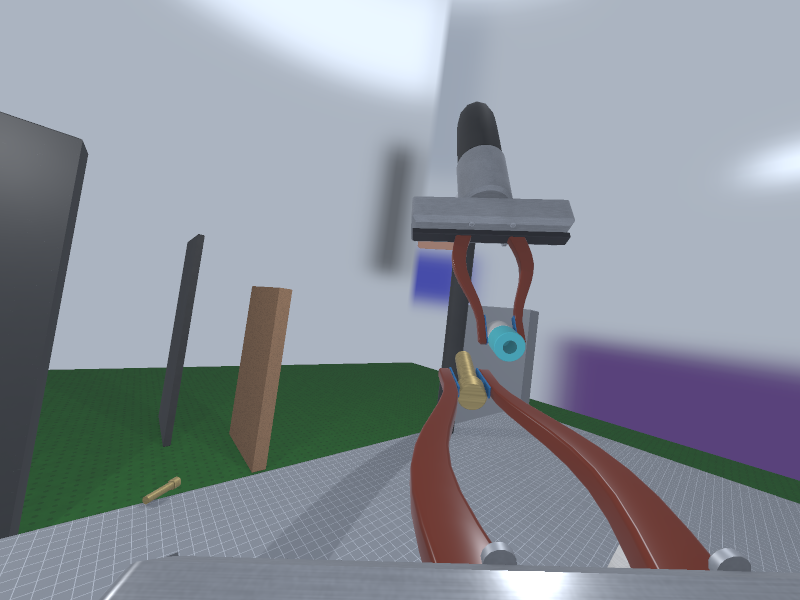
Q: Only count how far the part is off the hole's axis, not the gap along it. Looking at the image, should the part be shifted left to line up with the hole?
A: No

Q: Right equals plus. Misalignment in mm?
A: -34.3 mm

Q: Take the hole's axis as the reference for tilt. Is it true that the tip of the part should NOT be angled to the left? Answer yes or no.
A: no

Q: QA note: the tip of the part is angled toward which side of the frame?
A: Right

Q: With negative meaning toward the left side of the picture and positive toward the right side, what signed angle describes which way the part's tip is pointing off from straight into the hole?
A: +4°

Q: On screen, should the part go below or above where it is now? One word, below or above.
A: below

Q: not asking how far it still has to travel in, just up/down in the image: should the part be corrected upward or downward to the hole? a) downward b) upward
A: a

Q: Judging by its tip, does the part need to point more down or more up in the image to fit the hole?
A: down

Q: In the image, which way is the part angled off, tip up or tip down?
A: Tip up
